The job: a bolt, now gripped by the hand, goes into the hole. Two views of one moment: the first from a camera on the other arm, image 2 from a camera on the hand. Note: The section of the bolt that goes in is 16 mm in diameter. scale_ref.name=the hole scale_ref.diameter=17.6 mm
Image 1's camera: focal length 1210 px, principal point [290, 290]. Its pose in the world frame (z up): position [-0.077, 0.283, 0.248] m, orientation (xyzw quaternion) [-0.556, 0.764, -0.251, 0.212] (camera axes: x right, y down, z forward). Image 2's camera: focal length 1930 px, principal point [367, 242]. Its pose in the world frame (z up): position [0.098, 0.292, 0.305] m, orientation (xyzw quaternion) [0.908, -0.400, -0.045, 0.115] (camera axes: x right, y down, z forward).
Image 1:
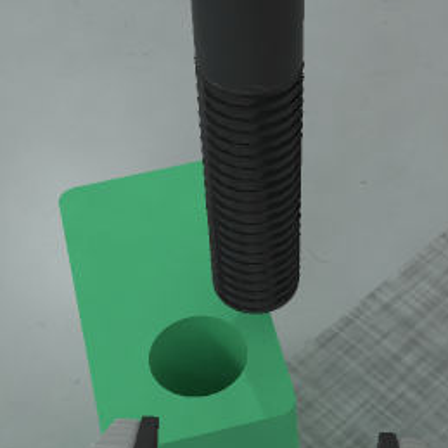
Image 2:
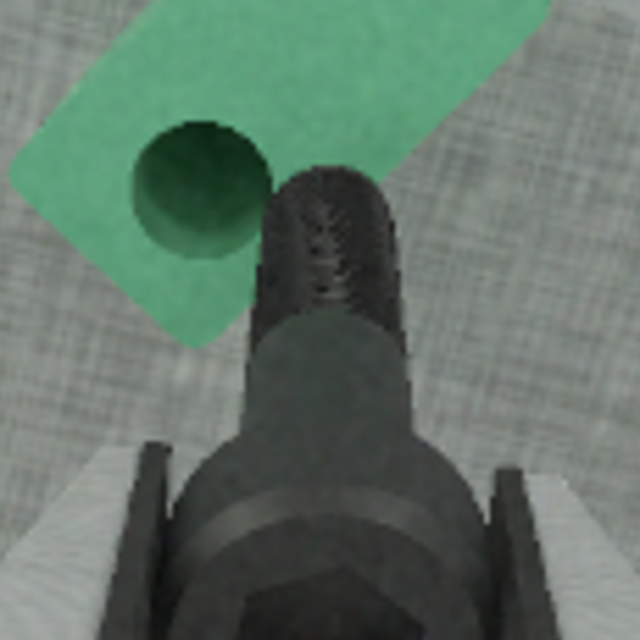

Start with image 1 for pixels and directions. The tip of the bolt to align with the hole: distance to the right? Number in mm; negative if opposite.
-12.0
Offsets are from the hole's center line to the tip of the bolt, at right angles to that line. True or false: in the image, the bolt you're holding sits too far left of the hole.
False
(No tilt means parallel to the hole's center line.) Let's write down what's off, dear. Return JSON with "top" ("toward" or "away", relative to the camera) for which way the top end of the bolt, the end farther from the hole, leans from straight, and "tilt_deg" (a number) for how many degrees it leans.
{"top": "toward", "tilt_deg": 1.6}
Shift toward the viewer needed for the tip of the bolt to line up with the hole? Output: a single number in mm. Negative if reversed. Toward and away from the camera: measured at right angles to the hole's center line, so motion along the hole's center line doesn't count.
10.2
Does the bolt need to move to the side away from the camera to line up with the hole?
No
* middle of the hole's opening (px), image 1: [198, 355]
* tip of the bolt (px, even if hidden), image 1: [255, 280]
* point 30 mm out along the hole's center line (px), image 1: [178, 245]
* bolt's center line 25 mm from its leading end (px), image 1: [253, 186]
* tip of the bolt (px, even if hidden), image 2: [328, 225]
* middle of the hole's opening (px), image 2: [201, 191]
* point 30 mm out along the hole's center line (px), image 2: [181, 252]
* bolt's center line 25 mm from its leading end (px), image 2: [328, 292]
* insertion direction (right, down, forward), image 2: [-0.01, -0.25, 0.97]
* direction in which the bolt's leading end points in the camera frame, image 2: [-0.02, -0.30, 0.95]
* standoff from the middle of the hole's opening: 5.8 mm
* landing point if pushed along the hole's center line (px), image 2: [328, 214]
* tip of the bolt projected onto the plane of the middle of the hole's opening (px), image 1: [258, 300]
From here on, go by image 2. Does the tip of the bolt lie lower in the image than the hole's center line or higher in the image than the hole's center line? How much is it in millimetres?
lower, 2.9 mm
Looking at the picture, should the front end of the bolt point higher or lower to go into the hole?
lower
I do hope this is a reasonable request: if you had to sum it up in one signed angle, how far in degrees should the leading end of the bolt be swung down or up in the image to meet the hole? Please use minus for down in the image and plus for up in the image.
-3.0°
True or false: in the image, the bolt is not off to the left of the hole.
True
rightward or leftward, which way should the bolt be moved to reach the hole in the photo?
leftward
